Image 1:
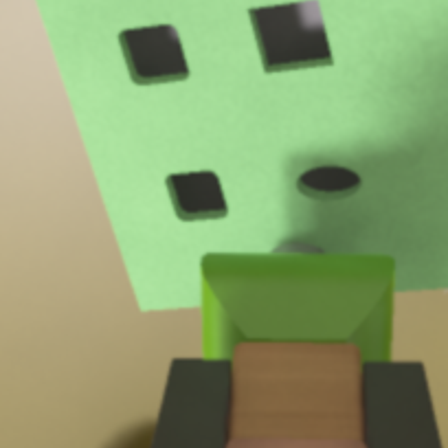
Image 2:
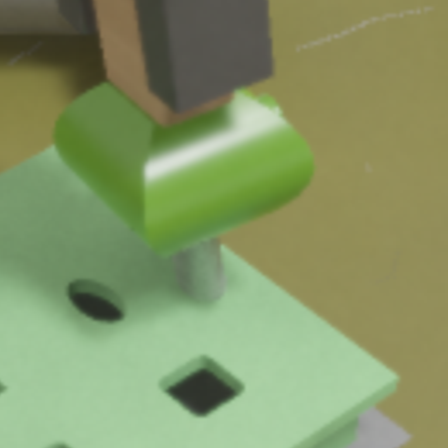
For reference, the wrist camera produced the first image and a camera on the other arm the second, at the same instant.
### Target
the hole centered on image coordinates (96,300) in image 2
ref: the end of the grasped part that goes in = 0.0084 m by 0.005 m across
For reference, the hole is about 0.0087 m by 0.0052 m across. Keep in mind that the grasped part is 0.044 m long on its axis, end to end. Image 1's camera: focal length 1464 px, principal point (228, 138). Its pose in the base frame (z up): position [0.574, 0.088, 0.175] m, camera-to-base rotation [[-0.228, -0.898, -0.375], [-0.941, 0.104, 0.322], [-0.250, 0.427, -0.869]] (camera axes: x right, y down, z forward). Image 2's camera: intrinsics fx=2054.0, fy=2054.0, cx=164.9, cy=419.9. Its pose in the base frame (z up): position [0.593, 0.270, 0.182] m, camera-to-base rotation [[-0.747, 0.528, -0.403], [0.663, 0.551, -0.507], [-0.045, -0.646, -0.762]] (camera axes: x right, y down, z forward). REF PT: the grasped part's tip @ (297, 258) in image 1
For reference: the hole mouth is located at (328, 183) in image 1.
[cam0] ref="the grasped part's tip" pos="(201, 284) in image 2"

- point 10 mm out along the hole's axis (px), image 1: (314, 226)
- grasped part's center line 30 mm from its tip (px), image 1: (296, 394)
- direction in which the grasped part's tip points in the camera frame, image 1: [0.05, -0.44, 0.89]
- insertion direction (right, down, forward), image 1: [0.23, -0.50, 0.84]
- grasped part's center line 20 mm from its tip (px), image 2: (178, 135)
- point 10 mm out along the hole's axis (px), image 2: (95, 235)
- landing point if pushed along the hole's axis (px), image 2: (201, 289)
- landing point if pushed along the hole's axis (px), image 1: (298, 254)

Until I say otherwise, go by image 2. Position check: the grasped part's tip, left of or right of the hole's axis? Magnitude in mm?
right, 12.1 mm

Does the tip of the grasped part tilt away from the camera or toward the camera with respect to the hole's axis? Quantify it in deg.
toward, 7.6 degrees

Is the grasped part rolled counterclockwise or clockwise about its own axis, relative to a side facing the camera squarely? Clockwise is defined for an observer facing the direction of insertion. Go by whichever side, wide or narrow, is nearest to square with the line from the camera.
counterclockwise

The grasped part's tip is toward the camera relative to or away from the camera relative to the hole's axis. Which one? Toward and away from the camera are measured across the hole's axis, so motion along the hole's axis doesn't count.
away

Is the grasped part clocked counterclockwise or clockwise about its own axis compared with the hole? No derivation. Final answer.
clockwise

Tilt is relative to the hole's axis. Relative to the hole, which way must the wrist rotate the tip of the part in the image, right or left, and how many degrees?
Left, 8.7 degrees

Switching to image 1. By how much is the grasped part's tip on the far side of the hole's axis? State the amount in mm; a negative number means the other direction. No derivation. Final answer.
12.2
